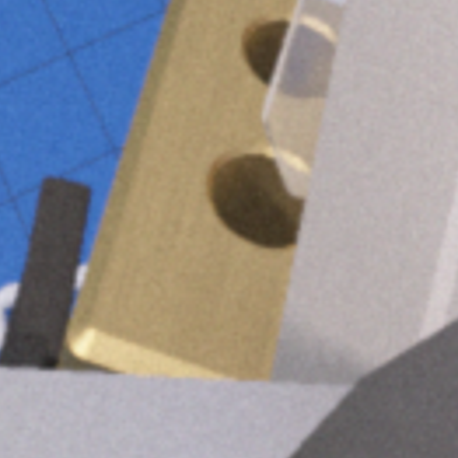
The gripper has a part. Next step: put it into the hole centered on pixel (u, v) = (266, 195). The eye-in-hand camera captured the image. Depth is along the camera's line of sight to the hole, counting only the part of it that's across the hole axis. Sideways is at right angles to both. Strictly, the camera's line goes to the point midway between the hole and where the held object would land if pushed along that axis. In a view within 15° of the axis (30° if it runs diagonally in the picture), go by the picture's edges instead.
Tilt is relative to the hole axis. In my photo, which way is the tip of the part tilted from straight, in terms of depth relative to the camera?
Away from the camera

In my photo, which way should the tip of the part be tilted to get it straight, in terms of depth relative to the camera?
Toward the camera

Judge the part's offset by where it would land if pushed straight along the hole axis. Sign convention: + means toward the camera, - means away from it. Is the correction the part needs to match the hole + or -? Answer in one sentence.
The correction is -.

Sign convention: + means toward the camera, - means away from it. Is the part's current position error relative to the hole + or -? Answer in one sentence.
The error is +.

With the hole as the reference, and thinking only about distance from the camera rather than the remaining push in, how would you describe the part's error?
Closer to the camera than the target

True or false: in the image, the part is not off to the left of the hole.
True
